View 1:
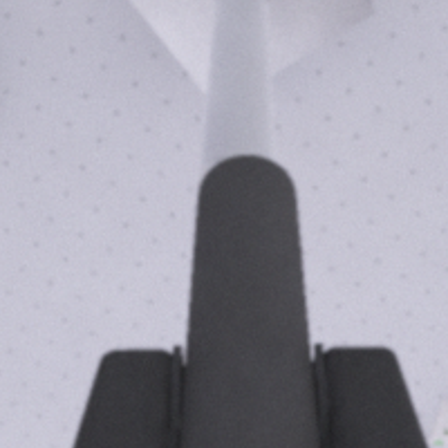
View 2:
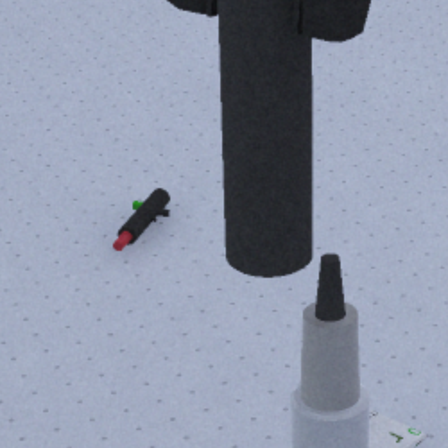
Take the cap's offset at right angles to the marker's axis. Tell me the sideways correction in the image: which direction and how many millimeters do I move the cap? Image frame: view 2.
Right, 8 mm

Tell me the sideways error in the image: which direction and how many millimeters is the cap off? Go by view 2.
Left, 8 mm

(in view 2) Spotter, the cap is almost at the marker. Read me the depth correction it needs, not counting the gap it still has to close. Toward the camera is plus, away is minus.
-11 mm

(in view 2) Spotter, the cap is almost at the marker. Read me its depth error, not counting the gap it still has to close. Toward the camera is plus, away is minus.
+11 mm

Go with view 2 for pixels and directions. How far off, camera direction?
11 mm too close to the camera.
